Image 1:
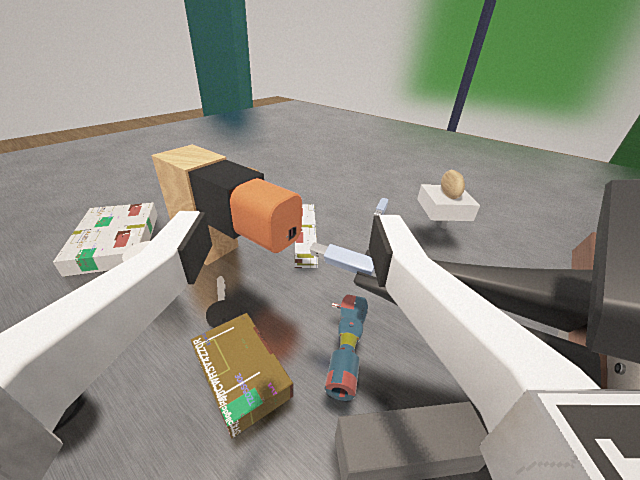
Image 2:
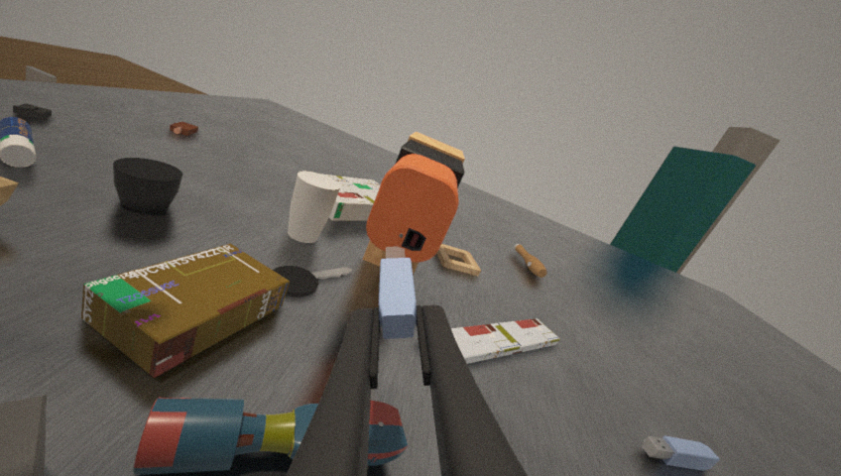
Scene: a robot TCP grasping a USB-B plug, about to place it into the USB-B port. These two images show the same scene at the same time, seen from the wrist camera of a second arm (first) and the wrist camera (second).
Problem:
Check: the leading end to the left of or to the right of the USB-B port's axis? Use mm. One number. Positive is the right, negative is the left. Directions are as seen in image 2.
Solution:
-5.9

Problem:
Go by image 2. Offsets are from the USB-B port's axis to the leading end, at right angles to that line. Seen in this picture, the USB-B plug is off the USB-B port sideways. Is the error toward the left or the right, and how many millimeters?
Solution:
Toward the left, 5.9 mm

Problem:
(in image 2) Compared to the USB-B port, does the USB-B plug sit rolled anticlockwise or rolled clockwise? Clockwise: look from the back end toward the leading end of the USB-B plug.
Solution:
Anticlockwise

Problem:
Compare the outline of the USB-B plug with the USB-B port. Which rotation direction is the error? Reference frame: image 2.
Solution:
Counterclockwise

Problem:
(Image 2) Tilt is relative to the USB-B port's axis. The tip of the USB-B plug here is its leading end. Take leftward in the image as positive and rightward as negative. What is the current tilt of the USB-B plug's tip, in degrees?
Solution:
10°

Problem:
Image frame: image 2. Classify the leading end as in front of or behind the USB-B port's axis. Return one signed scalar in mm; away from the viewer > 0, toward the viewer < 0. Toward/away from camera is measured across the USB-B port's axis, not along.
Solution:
-0.8

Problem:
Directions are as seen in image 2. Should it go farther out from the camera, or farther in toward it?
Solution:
Farther out from the camera, 0.8 mm.

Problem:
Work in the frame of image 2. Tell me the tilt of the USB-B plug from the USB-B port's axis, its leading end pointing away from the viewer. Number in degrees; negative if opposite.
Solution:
0
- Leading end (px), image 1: (312, 248)
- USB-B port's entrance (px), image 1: (292, 232)
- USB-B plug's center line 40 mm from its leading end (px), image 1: (365, 266)
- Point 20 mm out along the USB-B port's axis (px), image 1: (313, 242)
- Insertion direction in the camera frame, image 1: [-0.80, -0.37, 0.48]
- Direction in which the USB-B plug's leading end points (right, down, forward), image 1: [-0.89, -0.29, 0.36]
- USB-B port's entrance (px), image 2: (414, 240)
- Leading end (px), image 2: (395, 255)
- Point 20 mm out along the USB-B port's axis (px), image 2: (409, 257)
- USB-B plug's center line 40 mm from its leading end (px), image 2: (397, 314)
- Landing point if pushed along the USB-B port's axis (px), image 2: (402, 235)
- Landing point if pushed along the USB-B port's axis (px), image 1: (287, 236)

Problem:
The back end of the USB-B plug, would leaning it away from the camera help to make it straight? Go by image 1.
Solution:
No

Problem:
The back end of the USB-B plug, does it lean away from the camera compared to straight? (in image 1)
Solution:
Yes
